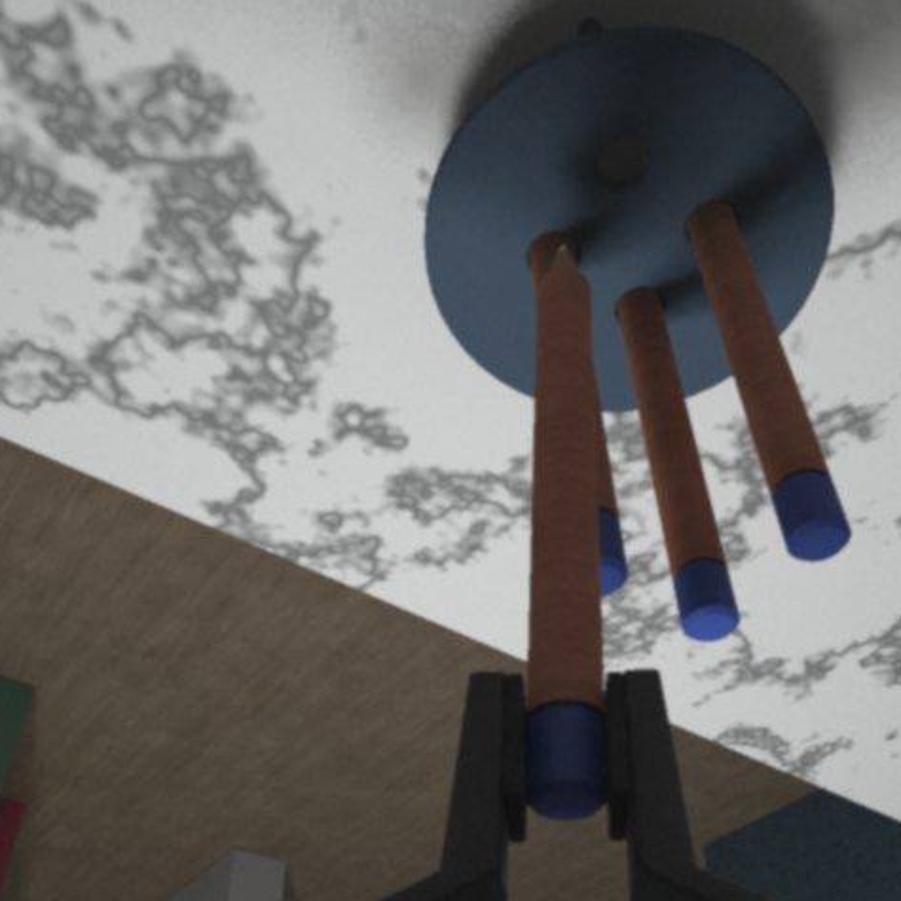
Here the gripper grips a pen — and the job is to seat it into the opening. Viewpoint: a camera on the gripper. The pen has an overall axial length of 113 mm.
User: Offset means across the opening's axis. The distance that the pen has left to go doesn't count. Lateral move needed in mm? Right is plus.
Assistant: 14.2 mm

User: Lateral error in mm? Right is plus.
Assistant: -14.2 mm

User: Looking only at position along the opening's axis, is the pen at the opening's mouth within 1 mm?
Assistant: no
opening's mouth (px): (623,164)
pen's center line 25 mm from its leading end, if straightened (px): (575,326)
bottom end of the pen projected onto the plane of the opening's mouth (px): (556,201)
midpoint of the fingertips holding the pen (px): (565,699)
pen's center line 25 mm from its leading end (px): (564,329)

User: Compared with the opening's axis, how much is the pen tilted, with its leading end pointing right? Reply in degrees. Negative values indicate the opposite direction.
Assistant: 4.6

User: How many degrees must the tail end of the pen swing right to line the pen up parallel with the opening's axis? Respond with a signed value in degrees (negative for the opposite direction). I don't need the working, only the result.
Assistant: 4.6
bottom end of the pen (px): (563,246)

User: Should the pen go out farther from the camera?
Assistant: No
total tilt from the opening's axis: 4.6°
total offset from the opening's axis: 14.8 mm
